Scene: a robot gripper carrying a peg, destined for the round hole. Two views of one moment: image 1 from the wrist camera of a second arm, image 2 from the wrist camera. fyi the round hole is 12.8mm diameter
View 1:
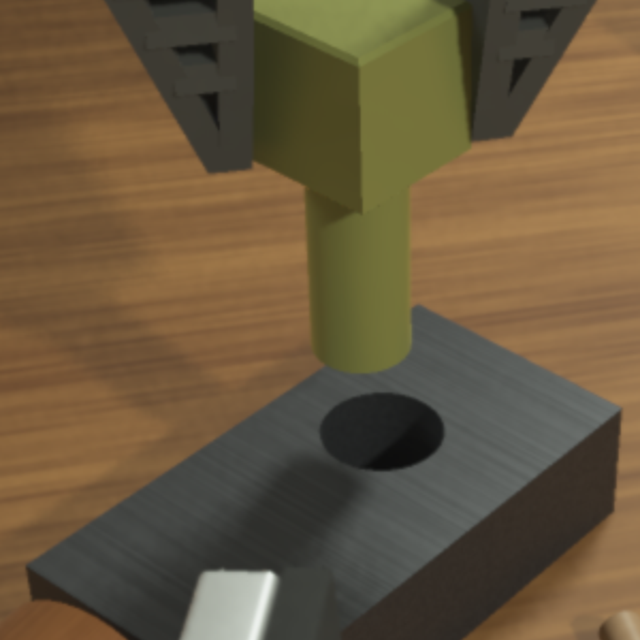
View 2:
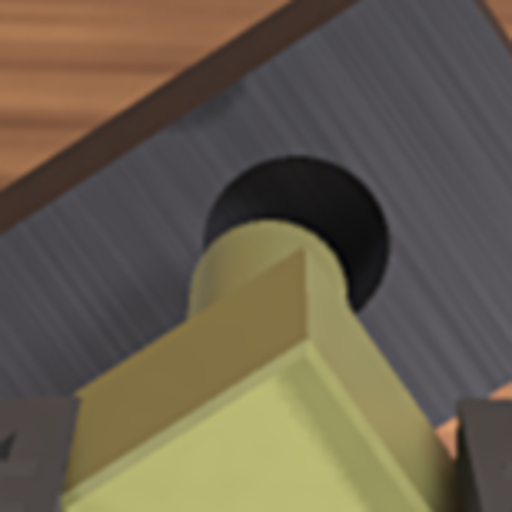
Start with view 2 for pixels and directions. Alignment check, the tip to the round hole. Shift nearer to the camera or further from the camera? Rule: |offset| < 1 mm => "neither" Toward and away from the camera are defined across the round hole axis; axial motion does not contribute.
neither
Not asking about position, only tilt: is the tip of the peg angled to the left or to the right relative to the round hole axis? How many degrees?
0 deg
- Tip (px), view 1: (361, 343)
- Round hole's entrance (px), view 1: (382, 431)
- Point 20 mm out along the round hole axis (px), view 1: (379, 270)
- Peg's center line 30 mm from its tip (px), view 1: (354, 74)
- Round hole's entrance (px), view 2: (296, 245)
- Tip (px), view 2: (268, 295)
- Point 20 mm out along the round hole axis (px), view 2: (299, 347)
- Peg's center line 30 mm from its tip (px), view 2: (266, 485)
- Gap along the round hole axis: 11 mm
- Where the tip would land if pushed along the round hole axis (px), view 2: (268, 241)
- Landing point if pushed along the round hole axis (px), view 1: (363, 432)
